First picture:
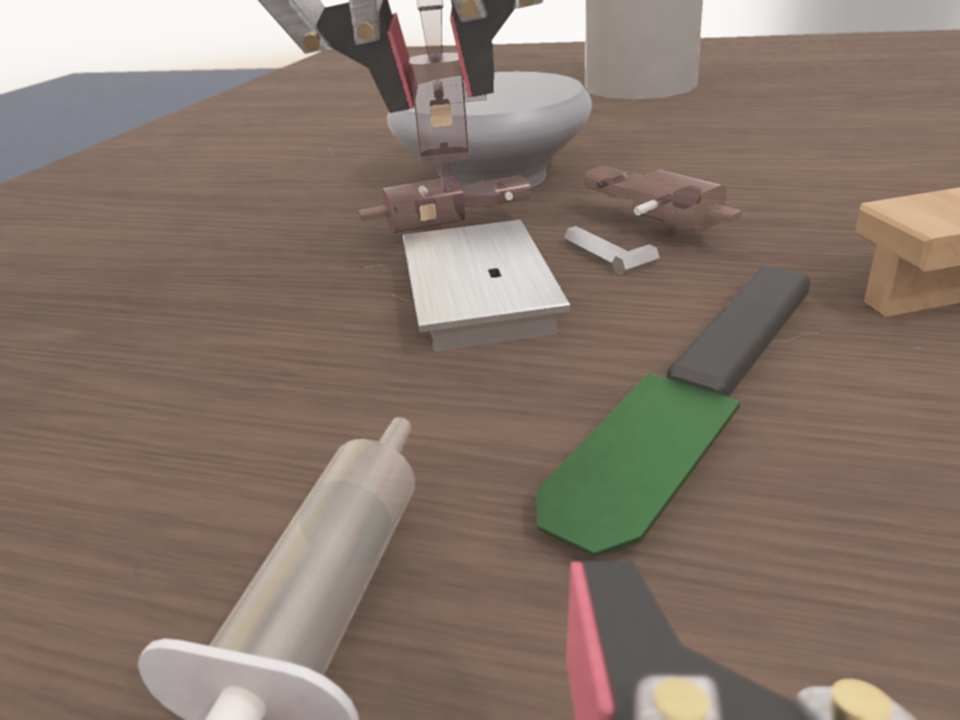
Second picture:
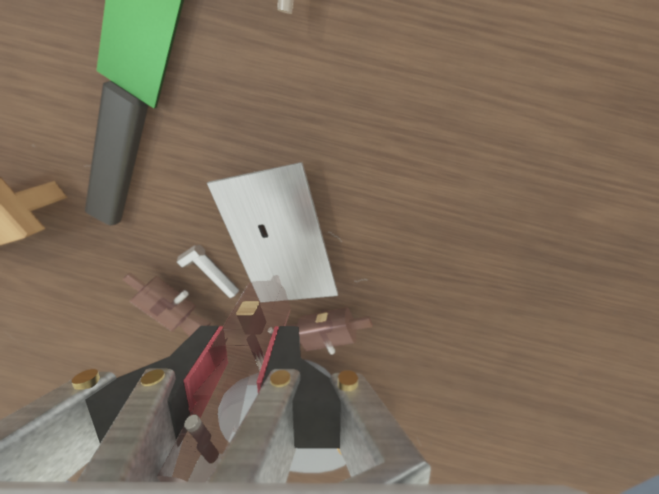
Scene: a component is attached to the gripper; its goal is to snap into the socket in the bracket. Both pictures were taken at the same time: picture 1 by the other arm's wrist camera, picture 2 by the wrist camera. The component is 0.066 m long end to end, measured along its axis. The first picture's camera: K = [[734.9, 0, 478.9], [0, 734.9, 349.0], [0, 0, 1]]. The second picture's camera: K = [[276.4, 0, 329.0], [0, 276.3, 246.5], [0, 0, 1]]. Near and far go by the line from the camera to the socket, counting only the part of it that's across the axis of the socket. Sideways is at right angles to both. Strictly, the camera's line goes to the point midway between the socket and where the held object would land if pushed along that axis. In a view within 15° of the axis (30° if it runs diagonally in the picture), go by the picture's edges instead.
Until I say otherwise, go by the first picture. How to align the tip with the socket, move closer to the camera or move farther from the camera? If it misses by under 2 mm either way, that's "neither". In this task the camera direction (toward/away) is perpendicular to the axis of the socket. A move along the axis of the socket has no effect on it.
Closer
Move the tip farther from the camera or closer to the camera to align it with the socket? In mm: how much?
Closer, 10 mm
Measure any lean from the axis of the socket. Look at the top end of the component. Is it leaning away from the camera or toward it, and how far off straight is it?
Away from the camera, 1.6 degrees
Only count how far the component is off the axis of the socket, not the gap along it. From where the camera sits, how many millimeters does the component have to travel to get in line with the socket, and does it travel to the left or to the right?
12 mm, to the right
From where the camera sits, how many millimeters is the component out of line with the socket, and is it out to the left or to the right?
12 mm, to the left
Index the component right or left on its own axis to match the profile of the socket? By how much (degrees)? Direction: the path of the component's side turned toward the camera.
Right, 4.8 deg
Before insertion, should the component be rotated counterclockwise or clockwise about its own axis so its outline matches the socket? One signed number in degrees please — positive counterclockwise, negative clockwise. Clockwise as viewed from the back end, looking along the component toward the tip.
4.8
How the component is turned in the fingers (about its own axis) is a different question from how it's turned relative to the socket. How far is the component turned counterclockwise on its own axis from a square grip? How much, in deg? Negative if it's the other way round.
8.6
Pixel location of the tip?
[448, 189]
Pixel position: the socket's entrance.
[494, 272]
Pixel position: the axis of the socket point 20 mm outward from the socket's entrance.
[490, 212]
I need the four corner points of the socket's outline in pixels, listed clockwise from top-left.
[487, 269], [498, 267], [502, 276], [491, 278]
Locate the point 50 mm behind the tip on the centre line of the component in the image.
[430, 12]
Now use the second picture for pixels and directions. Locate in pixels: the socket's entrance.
[263, 231]
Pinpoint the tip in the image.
[277, 281]
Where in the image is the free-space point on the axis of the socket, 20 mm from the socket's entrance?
[246, 253]
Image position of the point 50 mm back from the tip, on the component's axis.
[218, 409]
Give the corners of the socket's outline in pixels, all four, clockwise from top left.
[257, 225], [264, 223], [269, 237], [262, 238]
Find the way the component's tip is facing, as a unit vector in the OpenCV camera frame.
[0.13, -0.53, 0.84]
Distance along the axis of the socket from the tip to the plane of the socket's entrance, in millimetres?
25 mm
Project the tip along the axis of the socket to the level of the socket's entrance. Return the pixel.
[292, 249]
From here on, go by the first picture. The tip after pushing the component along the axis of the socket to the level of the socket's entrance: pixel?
[455, 262]
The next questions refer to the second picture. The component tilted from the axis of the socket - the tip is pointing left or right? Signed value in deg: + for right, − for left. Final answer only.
-1.0
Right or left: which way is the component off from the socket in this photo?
It's off to the right.
